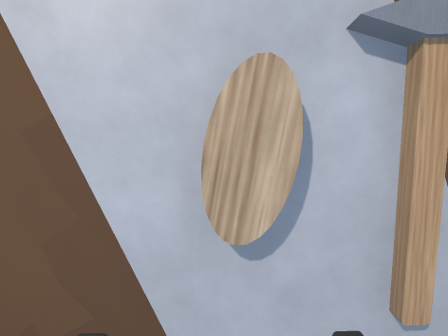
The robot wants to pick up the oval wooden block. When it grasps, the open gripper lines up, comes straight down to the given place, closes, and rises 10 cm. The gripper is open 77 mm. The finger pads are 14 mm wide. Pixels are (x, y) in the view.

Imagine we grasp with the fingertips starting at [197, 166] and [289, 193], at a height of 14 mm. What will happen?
It's held firmly, and lifts cleanly.
